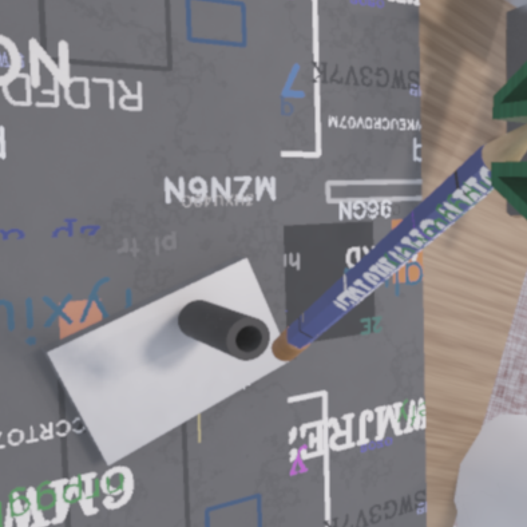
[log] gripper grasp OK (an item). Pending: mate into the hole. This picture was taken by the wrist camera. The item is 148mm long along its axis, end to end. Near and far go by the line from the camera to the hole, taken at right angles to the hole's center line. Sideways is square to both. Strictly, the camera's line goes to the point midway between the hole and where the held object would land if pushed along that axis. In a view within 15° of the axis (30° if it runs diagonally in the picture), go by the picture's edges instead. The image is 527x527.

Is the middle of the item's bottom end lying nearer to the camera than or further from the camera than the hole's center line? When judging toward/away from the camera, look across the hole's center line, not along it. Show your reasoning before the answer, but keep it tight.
Leading end at (283, 349), hole at (248, 338)
Gap along the axis ≈ 48.5 mm
Pushed straight in, it lands at (226, 327)
Its miss has a component of 25.5 px nearer to the camera
Scale that way ≈ 2.64 px/mm
Offset = 25.5 / 2.64 = 9.7 mm
So: Nearer

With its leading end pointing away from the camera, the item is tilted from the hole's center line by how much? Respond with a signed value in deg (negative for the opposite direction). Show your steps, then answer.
Leading end at (283, 349)
50 mm back along its center line: (342, 297)
If it were straight, that would be at (363, 380)
The difference has a component of 42.5 px nearer to the camera
At about 3.26 px/mm, that's 42.5 / 3.26 = 13.0 mm
Its back end leans asin(13.0 / 50) = 15° that way, so its leading end points further from the camera
So: 15

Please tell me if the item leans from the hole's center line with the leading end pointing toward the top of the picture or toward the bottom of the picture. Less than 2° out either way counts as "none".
Down
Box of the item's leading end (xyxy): [273, 339, 293, 359]
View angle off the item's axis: 23°
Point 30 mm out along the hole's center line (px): (283, 352)
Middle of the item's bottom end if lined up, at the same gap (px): (308, 362)
